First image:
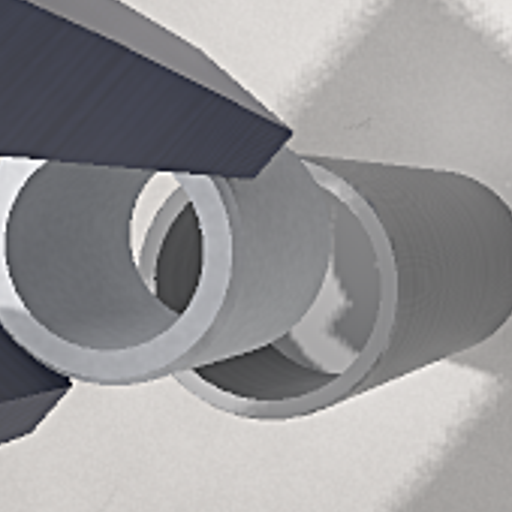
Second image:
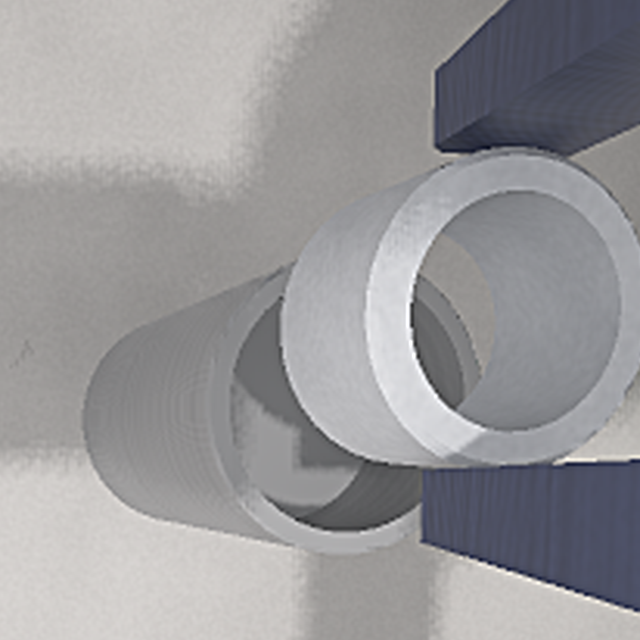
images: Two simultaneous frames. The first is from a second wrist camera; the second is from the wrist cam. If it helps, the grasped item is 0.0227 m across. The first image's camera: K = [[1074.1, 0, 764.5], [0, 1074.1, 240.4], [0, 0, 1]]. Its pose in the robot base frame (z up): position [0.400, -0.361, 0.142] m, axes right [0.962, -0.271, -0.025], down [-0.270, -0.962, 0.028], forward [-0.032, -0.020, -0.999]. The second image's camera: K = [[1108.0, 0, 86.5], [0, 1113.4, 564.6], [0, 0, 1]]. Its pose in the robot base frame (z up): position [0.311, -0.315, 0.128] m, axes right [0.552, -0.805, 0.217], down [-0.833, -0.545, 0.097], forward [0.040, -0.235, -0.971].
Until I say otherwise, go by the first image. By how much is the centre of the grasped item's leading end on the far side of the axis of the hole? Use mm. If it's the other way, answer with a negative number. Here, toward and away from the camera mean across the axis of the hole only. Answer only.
-3

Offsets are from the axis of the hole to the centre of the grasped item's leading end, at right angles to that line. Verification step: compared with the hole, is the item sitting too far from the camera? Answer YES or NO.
NO

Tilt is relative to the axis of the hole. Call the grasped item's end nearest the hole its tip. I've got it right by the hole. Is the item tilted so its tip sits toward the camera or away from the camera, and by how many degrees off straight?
Tip toward the camera, 1.7°

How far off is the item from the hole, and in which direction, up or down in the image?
5 mm up

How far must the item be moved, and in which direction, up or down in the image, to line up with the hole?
5 mm down
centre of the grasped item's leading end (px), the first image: (214, 237)
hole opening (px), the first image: (267, 286)
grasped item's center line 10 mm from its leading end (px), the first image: (149, 243)
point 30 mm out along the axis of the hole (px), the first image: (87, 312)
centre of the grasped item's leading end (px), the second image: (406, 328)
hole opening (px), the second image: (350, 404)
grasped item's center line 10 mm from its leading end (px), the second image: (471, 319)
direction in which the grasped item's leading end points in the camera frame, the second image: [-0.22, -0.14, 0.97]
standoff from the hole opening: 15 mm
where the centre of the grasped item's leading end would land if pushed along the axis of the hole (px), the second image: (332, 344)
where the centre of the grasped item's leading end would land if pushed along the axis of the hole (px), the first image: (286, 234)

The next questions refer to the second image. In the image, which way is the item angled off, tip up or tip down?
Tip up

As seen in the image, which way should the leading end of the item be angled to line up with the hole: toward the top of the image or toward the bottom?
bottom

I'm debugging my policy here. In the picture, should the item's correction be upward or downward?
Downward
